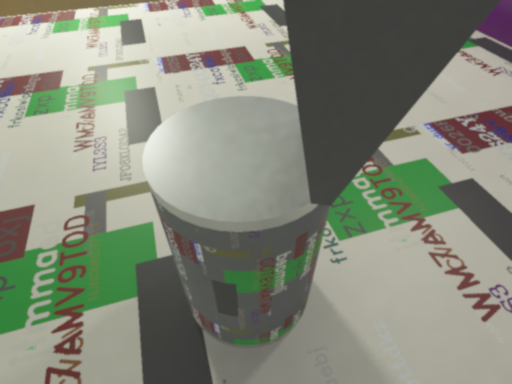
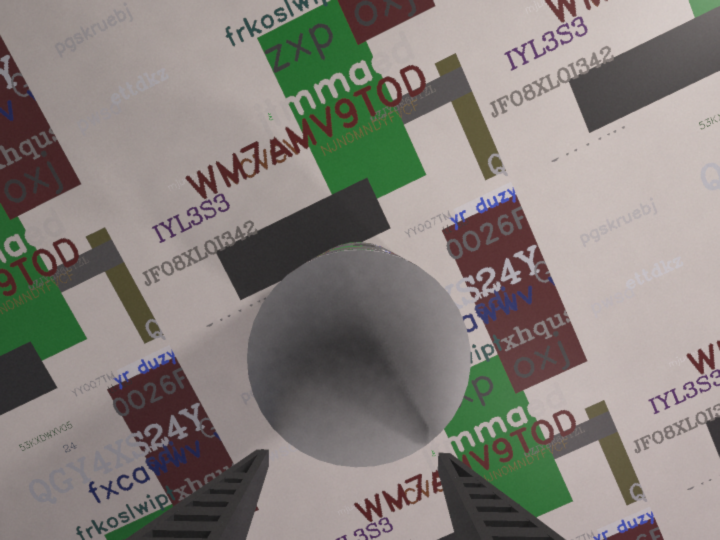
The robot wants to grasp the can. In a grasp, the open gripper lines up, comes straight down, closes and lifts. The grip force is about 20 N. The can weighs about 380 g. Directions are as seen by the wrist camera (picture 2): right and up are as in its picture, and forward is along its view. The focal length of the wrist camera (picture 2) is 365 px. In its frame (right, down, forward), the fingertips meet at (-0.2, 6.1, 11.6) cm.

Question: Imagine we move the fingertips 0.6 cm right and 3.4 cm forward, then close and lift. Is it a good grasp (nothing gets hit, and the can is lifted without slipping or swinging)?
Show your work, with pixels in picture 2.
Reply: Open fingertips: (304, 414) and (435, 417)
Their height above the table: 8.3 cm
Way in: a finger hits the can at (292, 445).
Answer: No.
